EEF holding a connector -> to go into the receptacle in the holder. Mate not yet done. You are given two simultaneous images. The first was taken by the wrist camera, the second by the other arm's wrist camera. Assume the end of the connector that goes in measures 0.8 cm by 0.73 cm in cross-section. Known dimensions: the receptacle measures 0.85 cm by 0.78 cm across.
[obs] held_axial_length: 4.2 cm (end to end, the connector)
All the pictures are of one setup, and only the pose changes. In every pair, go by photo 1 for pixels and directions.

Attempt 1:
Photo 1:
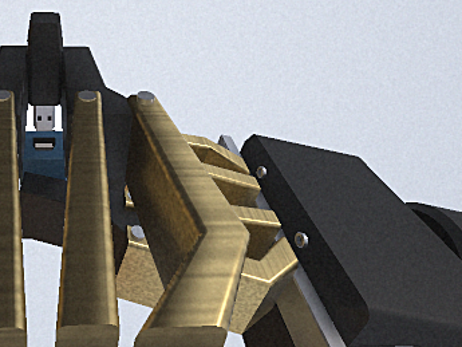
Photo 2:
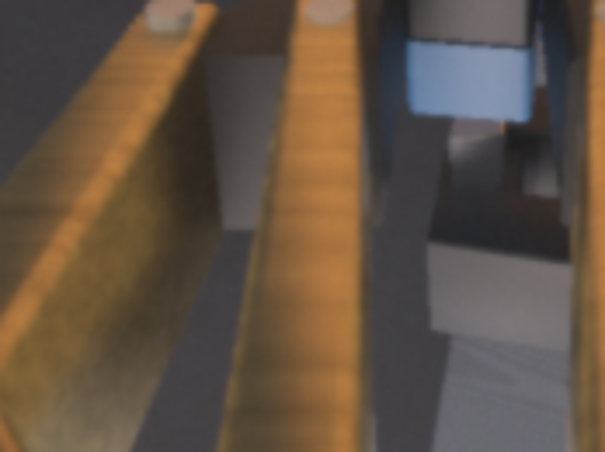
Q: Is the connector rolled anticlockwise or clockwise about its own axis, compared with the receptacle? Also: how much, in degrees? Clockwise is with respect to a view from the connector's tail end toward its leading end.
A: 0 degrees
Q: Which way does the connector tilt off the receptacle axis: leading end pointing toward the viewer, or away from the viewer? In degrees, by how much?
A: 0 degrees
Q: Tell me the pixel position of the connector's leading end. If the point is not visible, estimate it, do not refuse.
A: (44, 125)
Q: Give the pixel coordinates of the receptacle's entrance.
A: (44, 143)

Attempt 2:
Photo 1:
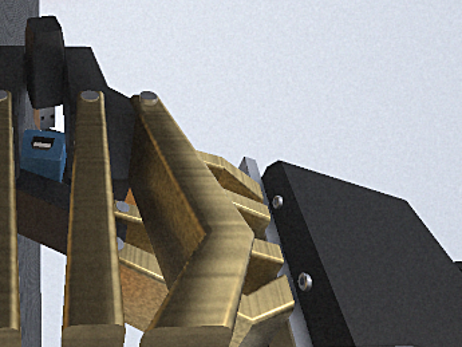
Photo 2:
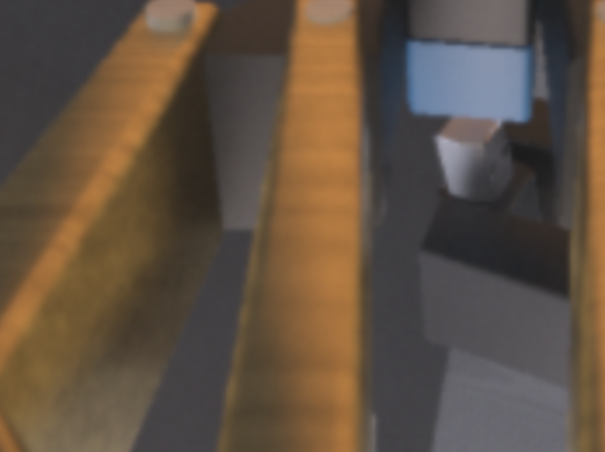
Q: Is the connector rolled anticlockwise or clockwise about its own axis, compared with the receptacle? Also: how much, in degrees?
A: anticlockwise, 24 degrees
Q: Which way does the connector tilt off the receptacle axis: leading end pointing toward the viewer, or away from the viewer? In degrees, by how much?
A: away, 9 degrees
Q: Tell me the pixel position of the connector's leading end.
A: (45, 122)
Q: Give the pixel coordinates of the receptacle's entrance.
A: (42, 143)
